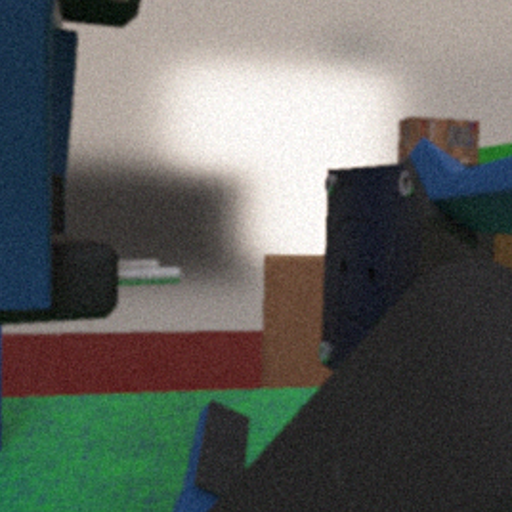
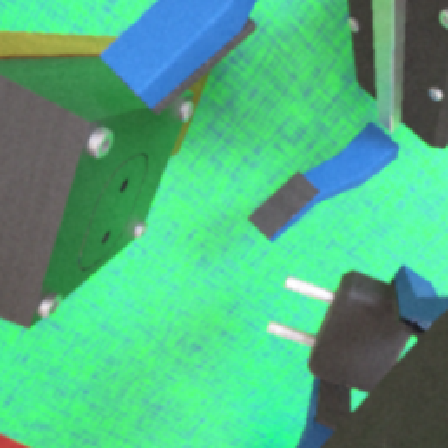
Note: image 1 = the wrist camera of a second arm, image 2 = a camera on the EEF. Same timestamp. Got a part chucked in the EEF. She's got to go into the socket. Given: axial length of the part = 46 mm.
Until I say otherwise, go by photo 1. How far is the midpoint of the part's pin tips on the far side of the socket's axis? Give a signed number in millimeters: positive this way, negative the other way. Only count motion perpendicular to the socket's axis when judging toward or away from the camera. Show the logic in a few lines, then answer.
Photo 1: leading end at (168, 271), socket at (356, 270)
Photo 2: leading end at (276, 303), socket at (114, 212)
Let g be the gap along the axis, d the offset away from photo 1's camera, and s the offset downward in photo 1
s ≈ -1.0 mm
In photo 1 it looks 52.0 mm out along the axis: 0.89 g + 0.45 d = 52.0
In photo 2 it looks 3.9 mm across the axis (down is positive): 0.79 d - 0.61 s = 3.9
Solving: g = 56.3 mm, d = 4.2 mm
So: 4.2

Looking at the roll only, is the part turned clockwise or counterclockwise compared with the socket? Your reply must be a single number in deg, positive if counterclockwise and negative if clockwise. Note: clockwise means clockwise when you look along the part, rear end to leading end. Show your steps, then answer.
Across its leading end, its midline runs from (167, 278) to (168, 263)
Matched to the socket, that would run from (167, 278) to (168, 263)
So it's rolled about 0°
So: 0

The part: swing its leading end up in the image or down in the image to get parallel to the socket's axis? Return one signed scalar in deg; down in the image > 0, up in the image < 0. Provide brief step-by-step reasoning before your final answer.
Leading end at (168, 271)
20 mm back along its center line: (92, 273)
If it were straight, that would be at (91, 272)
The difference has a component of 0.6 px down in the image
At about 3.83 px/mm, that's 0.6 / 3.83 = 0.2 mm
Its rear end leans asin(0.2 / 20) = 1° that way, so its leading end points up in the image
So: 1

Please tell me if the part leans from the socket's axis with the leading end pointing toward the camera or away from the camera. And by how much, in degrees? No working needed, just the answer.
away, 8°
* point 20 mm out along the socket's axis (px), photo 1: (295, 271)
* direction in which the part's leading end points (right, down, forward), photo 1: [0.86, 0.00, 0.52]
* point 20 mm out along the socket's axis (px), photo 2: (178, 243)
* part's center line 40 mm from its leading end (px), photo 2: (384, 341)
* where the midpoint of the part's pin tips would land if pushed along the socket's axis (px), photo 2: (110, 224)
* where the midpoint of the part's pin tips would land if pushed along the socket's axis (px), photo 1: (350, 267)

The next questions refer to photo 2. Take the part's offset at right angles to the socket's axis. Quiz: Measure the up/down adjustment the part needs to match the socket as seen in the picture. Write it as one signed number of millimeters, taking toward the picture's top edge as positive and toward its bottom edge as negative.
+3.9 mm
